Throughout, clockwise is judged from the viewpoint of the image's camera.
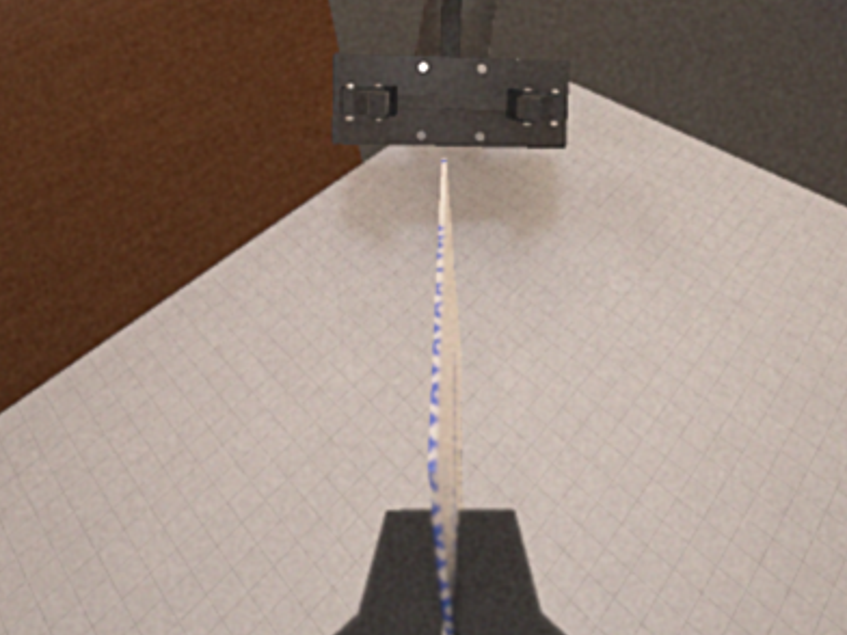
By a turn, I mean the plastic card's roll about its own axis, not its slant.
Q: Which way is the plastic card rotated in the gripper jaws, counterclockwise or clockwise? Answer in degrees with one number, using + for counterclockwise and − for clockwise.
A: 4
